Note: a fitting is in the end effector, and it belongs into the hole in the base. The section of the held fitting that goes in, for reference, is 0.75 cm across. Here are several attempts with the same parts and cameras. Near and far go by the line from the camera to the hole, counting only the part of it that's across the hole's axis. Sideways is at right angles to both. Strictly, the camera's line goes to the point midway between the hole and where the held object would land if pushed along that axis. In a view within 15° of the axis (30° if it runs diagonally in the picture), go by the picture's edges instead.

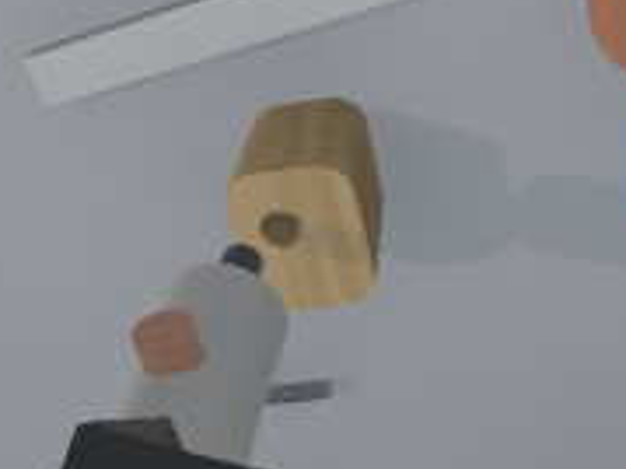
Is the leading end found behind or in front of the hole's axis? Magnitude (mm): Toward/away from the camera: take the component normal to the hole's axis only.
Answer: 0.1 mm in front
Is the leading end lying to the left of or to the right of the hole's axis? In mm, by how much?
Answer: 5.0 mm left

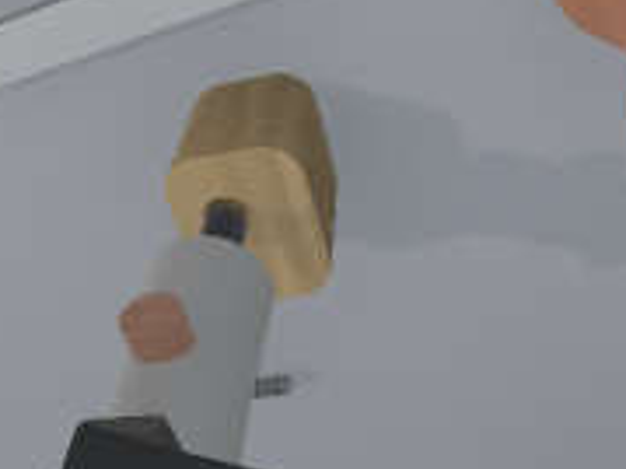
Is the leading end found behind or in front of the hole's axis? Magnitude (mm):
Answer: 0.0 mm
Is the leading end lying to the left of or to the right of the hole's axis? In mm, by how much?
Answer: 0.0 mm

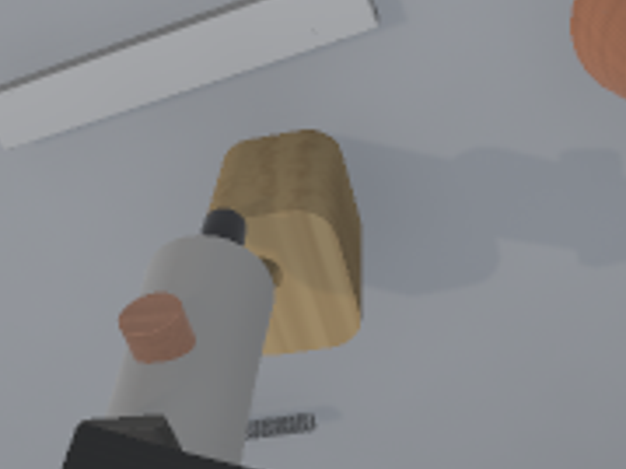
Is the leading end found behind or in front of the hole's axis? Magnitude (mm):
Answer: 10.0 mm in front
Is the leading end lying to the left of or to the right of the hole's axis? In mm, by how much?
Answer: 7.7 mm left

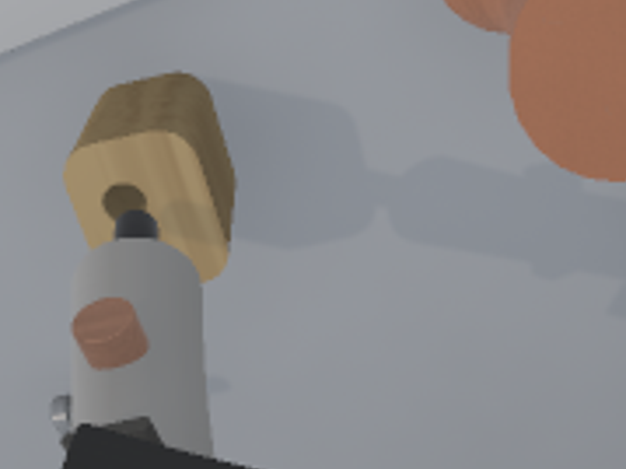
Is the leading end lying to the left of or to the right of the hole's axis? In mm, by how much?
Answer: 3.0 mm right

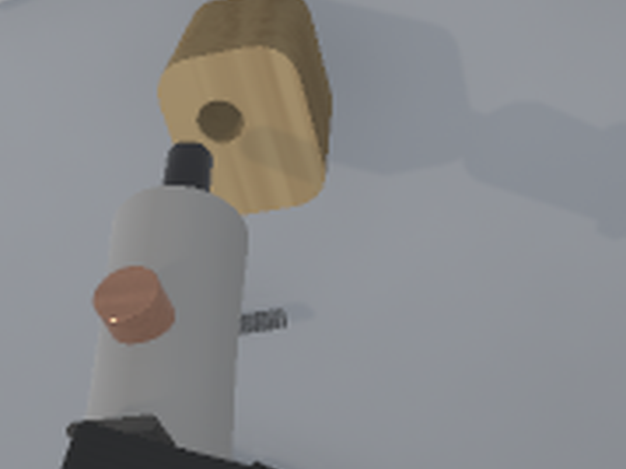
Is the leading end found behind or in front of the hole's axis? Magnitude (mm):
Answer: 2.5 mm behind
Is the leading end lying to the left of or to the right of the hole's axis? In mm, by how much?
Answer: 2.9 mm left

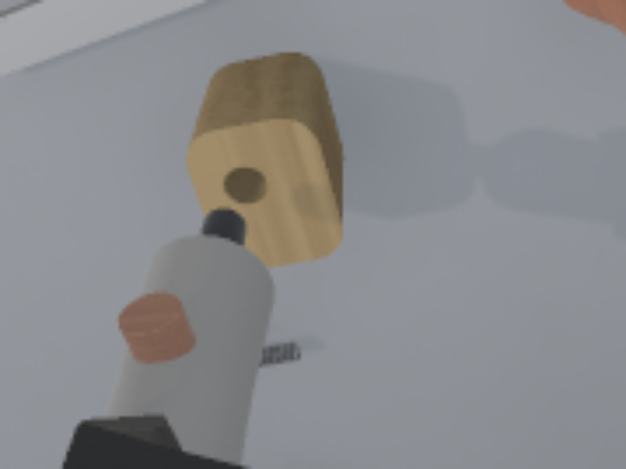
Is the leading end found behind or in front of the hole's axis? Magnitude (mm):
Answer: 0.2 mm in front
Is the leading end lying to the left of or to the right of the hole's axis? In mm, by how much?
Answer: 2.2 mm left

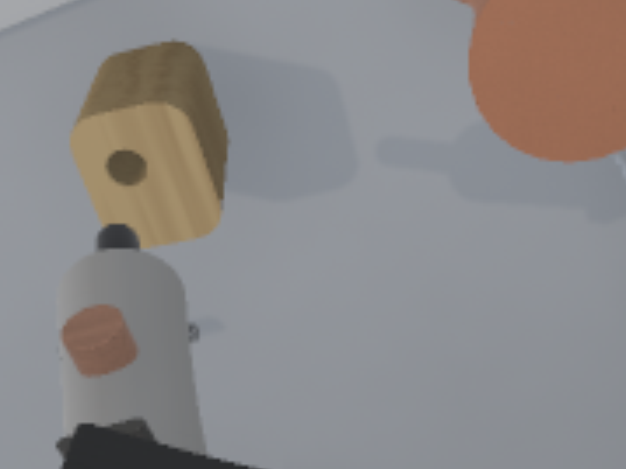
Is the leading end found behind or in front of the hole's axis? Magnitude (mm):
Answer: 0.4 mm behind
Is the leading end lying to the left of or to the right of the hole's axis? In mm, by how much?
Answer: 1.7 mm right

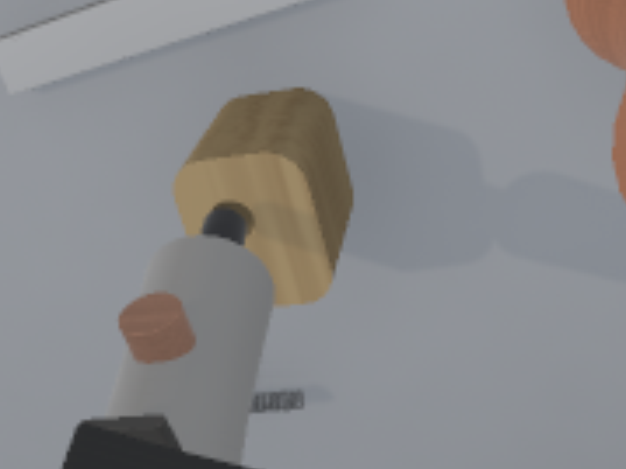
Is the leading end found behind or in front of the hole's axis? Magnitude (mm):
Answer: 2.5 mm in front
